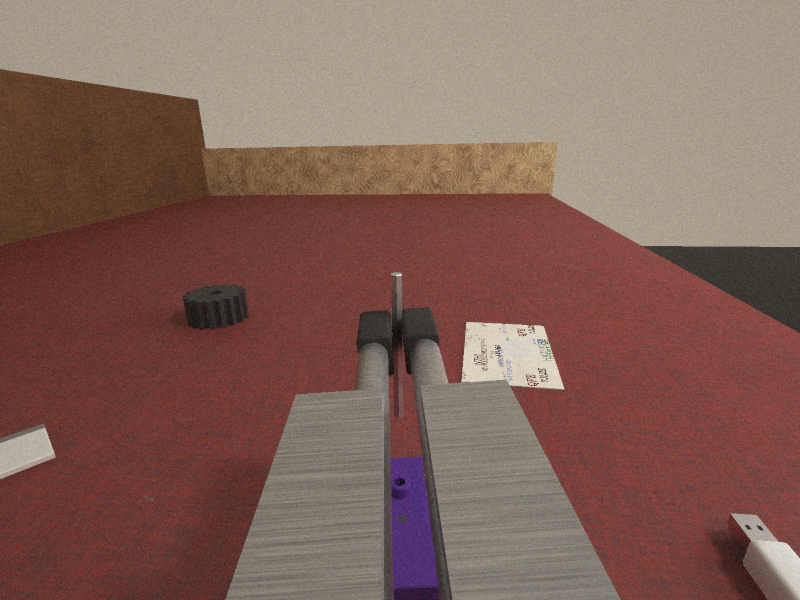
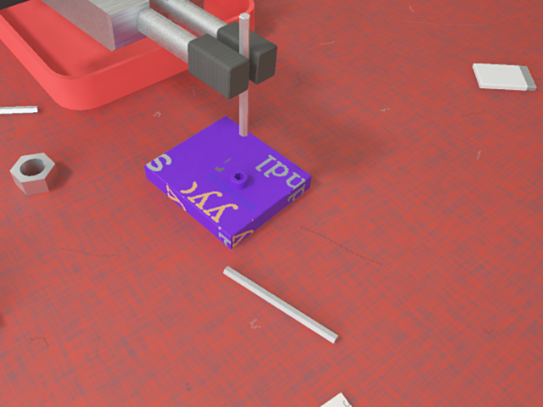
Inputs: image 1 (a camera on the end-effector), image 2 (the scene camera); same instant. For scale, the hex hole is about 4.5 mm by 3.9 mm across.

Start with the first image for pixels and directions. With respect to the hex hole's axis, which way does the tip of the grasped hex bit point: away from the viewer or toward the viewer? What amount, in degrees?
0.0°
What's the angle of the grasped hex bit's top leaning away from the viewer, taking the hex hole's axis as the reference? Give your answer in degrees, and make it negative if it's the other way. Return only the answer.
0.0
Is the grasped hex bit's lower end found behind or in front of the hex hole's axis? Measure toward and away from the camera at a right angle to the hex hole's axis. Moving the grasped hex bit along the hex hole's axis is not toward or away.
behind
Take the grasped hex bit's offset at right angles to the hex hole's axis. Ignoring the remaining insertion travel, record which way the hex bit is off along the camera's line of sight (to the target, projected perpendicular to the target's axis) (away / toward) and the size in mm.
Away, 3 mm
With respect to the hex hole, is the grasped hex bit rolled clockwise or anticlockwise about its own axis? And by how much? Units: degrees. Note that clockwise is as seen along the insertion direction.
Can't tell exactly from this view: probably between 26.0° clockwise and 5.0° anticlockwise. A closer look or another angle would help.
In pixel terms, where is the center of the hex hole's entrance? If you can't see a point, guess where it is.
(399, 481)
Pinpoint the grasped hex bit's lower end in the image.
(398, 415)
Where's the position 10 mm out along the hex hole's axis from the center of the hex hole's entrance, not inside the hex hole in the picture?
(399, 458)
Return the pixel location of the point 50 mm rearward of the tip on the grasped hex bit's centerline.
(396, 274)
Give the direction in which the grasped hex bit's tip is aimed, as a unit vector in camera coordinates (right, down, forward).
[0.02, 0.94, 0.35]
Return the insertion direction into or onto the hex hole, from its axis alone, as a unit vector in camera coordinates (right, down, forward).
[0.02, 0.94, 0.35]
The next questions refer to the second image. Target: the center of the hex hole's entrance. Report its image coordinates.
(239, 176)
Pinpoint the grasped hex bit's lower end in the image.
(243, 133)
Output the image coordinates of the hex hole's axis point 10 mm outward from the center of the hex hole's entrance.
(239, 159)
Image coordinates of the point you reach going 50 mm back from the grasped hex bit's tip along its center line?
(244, 15)
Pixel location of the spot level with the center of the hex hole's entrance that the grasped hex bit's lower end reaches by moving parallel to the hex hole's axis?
(243, 180)
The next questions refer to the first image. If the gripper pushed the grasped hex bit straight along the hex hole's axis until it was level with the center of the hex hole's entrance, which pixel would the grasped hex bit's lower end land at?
(399, 476)
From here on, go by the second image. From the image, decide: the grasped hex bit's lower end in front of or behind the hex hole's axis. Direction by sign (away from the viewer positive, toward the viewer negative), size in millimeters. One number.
-2
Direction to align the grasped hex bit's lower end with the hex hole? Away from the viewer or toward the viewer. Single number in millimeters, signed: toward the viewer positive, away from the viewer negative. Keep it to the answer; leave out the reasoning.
-2
